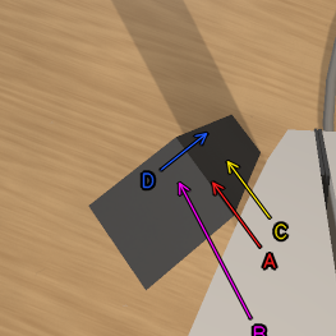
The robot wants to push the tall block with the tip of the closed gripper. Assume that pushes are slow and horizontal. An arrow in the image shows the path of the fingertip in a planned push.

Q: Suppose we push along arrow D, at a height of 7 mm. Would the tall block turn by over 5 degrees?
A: Yes
